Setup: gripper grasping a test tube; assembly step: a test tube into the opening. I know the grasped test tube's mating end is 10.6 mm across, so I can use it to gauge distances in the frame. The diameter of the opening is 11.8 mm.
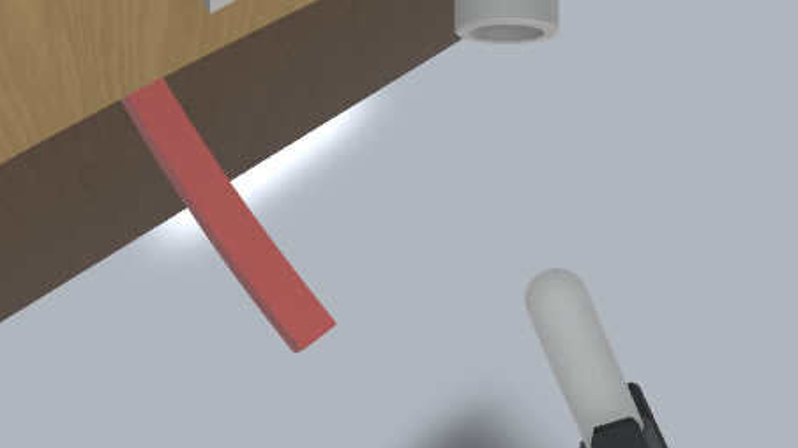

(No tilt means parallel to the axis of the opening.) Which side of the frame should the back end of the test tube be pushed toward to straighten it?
Left

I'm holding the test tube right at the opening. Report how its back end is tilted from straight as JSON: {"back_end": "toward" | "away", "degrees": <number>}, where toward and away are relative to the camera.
{"back_end": "away", "degrees": 3.2}

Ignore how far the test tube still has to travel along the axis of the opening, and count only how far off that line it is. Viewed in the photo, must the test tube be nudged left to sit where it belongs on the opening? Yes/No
Yes

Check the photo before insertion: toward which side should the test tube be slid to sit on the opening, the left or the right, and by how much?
The left, 6.0 mm

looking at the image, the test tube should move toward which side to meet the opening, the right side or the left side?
the left side

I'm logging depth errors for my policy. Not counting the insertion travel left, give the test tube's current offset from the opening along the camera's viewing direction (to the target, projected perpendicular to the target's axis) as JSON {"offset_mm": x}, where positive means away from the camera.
{"offset_mm": 9.7}

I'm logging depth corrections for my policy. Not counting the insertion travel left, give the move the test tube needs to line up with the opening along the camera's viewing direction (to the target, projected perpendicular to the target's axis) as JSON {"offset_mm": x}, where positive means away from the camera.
{"offset_mm": -9.7}
